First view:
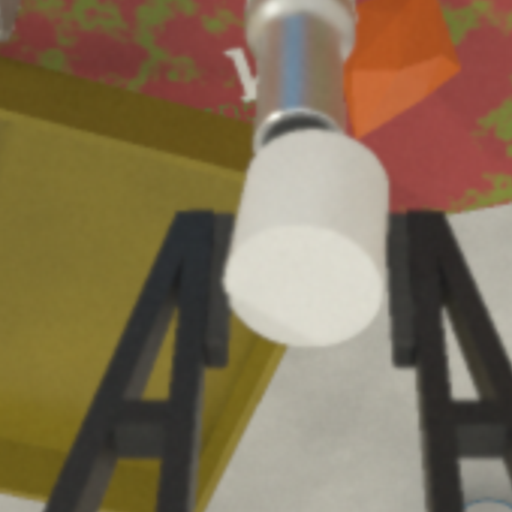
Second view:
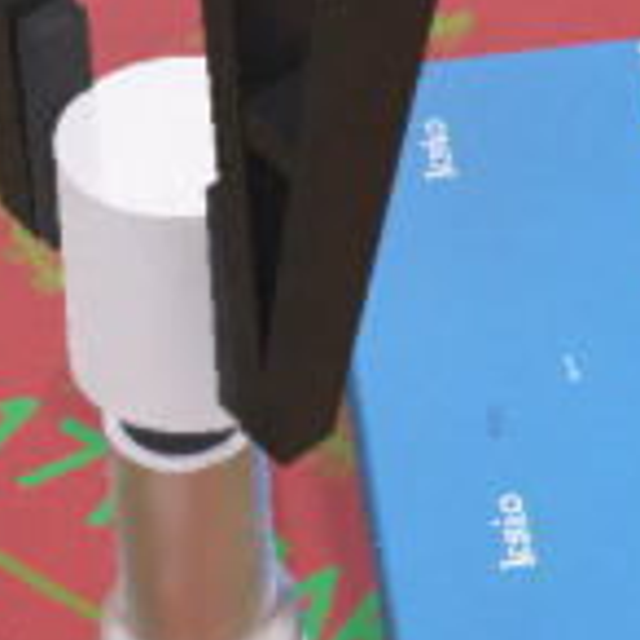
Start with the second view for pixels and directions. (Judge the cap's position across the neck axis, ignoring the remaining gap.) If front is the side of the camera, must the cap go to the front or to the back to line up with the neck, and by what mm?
To the back, 1.8 mm.

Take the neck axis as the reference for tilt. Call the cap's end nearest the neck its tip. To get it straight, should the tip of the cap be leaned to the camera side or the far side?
Lean it 7° to the far side.

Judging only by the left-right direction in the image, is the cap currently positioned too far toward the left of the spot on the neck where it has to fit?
No

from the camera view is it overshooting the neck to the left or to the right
to the right

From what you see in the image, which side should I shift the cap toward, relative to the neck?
The left
